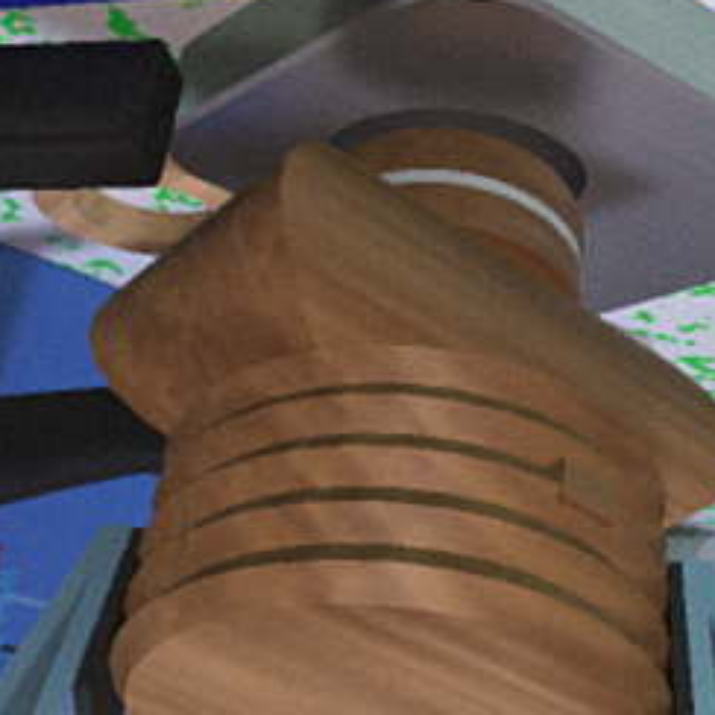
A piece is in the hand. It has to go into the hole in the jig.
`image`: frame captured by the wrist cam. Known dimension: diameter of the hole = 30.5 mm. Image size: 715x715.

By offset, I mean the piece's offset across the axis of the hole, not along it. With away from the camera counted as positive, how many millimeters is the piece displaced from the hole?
-5.9 mm
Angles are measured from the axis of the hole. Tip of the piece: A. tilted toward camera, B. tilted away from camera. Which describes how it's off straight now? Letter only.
B
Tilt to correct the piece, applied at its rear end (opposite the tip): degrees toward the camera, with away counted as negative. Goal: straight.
-17.2°
